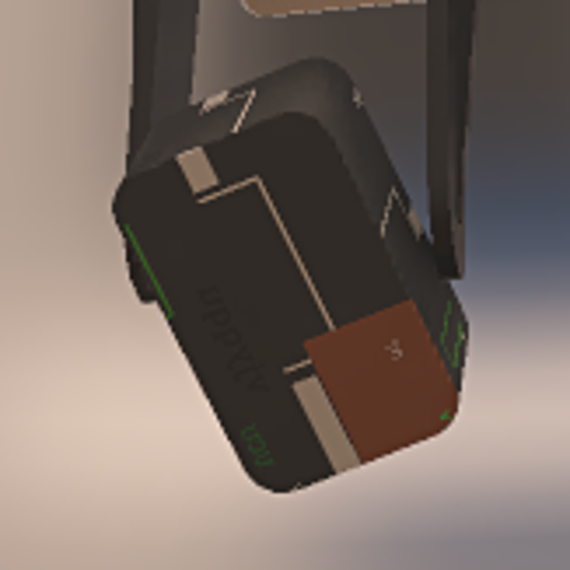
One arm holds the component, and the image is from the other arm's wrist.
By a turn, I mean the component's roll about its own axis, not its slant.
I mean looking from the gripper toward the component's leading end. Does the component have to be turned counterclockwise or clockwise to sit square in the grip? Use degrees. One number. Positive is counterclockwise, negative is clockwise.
18.6

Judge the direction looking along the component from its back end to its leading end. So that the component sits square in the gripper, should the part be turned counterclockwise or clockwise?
counterclockwise

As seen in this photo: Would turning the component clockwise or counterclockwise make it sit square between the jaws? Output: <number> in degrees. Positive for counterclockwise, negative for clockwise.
-18.6
